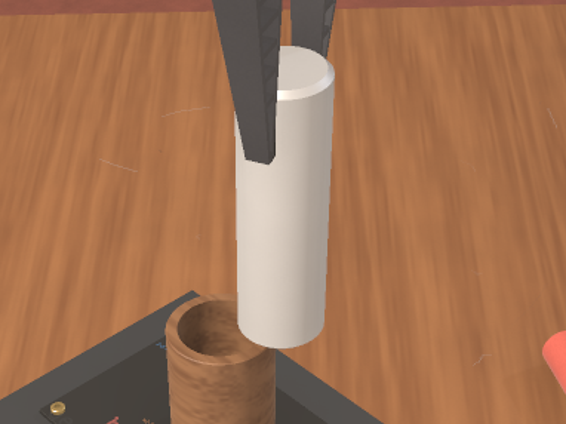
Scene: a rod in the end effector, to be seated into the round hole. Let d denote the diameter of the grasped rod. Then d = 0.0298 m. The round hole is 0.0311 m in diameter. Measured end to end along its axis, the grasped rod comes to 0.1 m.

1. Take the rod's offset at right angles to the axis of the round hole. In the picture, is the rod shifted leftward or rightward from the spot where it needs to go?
It's shifted rightward.
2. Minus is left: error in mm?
21.1 mm
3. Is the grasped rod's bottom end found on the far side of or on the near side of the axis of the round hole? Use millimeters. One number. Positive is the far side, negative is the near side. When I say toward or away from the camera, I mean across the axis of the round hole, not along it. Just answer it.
-7.6
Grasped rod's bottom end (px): (280, 324)
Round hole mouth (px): (220, 327)
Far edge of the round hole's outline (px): (221, 299)
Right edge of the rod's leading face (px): (318, 324)
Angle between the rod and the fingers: 0.0°
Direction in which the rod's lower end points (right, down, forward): [0.07, 0.72, 0.69]
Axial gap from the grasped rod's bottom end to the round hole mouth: 7.5 mm
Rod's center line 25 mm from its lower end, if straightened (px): (281, 267)
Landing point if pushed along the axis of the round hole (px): (280, 340)
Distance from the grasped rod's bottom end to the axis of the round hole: 22.4 mm
